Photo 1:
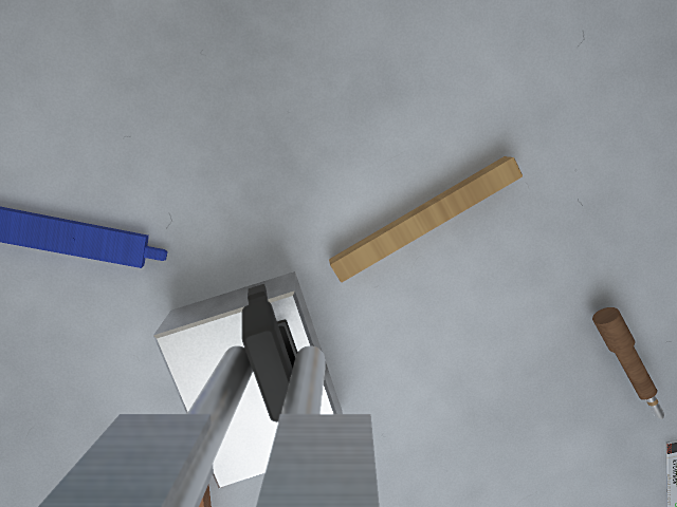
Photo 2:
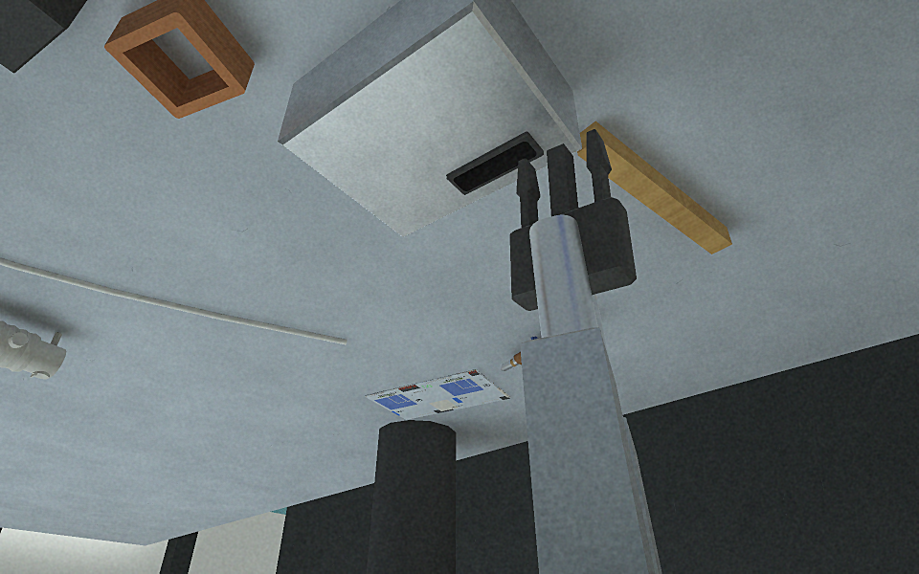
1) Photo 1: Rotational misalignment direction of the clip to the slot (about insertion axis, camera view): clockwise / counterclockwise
clockwise
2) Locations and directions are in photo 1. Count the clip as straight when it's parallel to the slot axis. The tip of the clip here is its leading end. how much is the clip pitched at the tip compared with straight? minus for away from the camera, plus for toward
+2°
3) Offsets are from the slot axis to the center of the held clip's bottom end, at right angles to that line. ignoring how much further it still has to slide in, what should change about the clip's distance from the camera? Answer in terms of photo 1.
make it farther
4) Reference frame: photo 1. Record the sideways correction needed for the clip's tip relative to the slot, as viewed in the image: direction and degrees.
Right, 6°
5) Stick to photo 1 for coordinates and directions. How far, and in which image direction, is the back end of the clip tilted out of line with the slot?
6° to the right
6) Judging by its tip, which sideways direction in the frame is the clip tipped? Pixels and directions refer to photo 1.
Left
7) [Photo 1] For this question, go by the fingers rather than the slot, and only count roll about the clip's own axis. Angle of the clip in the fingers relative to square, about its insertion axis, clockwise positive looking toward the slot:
-14°
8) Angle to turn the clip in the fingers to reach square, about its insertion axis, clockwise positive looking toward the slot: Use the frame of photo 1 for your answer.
+14°
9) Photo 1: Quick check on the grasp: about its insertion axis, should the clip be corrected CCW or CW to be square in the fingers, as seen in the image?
CW
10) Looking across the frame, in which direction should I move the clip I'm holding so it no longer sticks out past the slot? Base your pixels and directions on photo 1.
To the right.
